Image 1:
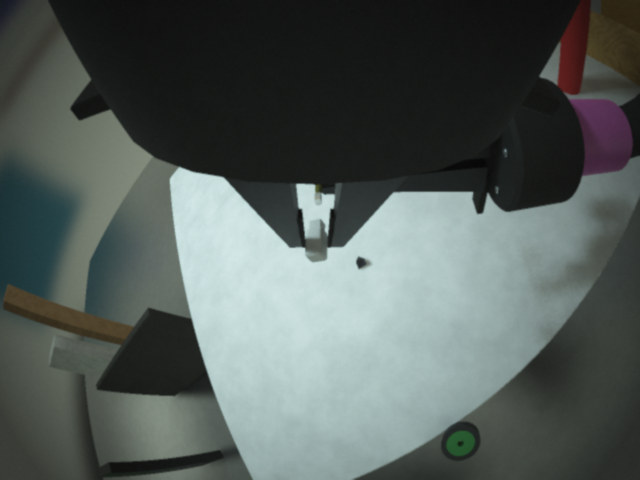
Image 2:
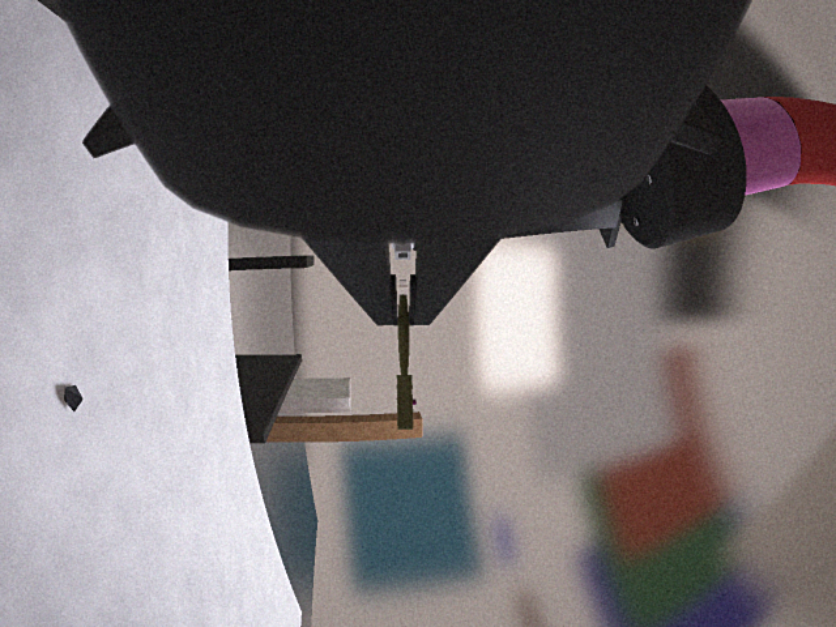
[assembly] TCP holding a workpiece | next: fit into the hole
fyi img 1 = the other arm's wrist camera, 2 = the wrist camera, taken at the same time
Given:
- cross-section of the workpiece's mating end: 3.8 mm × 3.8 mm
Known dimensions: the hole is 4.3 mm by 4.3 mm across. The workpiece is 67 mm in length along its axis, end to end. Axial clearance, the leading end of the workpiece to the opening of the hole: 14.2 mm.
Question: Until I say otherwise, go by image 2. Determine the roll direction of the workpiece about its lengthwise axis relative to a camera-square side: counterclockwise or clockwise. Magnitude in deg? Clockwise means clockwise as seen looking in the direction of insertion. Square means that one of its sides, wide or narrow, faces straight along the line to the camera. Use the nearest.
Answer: Hard to tell from this view: somewhere between 63° clockwise and 10° counterclockwise. A closer look or another angle would help.
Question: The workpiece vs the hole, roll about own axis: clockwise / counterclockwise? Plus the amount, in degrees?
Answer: Can't tell exactly from this view: probably between 5° clockwise and 35° counterclockwise. A closer look or another angle would help.
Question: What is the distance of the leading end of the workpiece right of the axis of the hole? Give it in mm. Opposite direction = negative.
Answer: 0.0
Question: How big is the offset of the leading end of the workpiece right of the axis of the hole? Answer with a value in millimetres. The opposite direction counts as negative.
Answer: 0.0
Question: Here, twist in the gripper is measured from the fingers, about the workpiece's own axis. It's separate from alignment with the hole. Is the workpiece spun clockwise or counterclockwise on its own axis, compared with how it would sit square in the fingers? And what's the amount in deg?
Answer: Hard to tell from this view: probably between 21° clockwise and 19° counterclockwise. I'd look again from closer, or from another side.
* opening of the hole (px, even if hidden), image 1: (317, 222)
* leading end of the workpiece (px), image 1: (318, 204)
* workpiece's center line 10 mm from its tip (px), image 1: (318, 191)
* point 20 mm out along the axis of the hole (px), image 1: (318, 197)
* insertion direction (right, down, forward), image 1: [-0.03, 0.88, -0.47]
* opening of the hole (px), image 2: (402, 255)
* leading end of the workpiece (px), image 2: (403, 281)
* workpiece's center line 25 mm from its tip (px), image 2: (403, 331)
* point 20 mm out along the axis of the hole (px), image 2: (403, 292)
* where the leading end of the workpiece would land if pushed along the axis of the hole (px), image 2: (402, 255)
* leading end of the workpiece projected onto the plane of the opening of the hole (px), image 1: (317, 222)
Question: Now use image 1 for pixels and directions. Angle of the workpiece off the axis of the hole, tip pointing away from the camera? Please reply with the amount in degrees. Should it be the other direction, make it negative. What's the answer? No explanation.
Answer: 0
